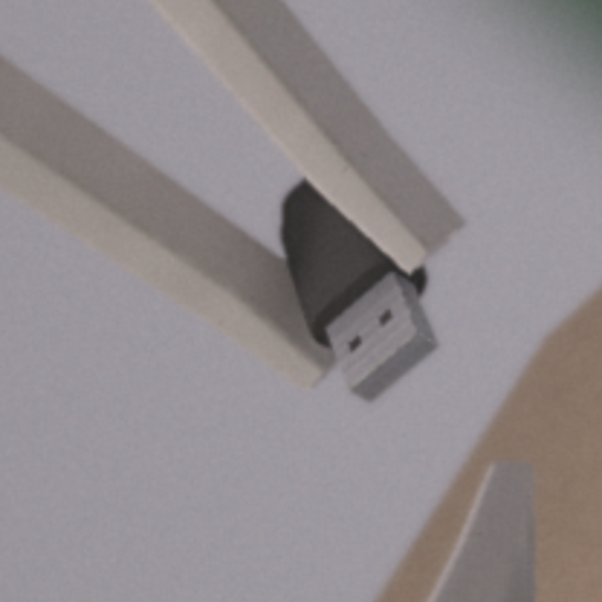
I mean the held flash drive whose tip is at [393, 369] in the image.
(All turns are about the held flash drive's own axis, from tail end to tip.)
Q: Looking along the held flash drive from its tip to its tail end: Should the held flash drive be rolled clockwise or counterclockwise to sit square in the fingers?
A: counterclockwise

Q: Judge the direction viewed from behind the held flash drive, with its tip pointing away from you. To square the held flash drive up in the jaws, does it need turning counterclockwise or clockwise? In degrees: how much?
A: 10 degrees clockwise

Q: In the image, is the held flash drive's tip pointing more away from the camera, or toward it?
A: toward
